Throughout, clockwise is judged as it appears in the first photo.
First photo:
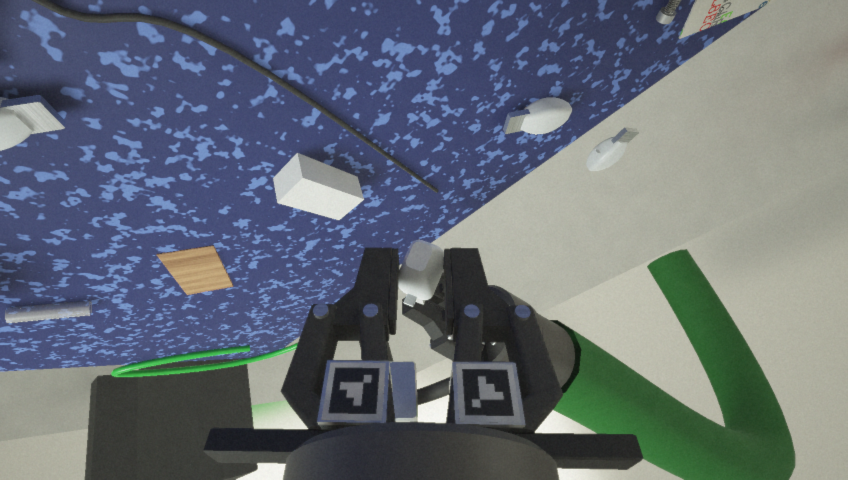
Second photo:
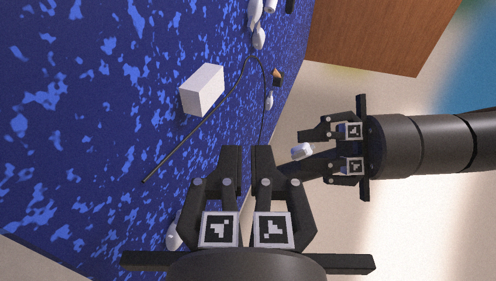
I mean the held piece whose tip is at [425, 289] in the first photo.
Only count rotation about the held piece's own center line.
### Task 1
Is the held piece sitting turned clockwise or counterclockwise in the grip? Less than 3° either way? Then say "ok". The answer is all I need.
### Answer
clockwise

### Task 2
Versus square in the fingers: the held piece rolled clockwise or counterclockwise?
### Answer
clockwise
